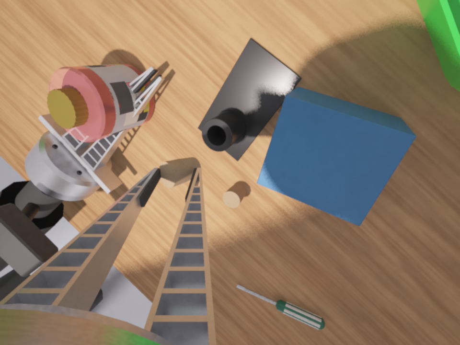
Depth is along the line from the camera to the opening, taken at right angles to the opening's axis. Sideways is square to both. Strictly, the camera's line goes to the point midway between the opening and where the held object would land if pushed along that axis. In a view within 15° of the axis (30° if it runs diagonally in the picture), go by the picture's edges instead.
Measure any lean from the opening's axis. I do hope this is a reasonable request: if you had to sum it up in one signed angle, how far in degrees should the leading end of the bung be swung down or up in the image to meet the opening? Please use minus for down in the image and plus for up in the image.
+15°
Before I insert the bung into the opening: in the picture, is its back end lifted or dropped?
Lifted
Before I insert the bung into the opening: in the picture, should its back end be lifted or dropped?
Dropped
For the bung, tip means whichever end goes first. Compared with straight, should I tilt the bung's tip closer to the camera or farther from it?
Farther from the camera.
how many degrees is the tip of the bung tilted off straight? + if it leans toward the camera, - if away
+13°
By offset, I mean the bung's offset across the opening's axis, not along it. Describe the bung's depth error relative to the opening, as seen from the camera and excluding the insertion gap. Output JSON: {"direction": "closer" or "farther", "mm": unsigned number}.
{"direction": "farther", "mm": 6.7}
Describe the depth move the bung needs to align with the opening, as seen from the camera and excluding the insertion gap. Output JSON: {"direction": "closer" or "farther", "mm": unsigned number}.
{"direction": "closer", "mm": 6.7}
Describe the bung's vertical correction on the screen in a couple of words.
Move it up
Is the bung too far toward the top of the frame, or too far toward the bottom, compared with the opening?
Too far toward the bottom
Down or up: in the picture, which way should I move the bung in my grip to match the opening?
up
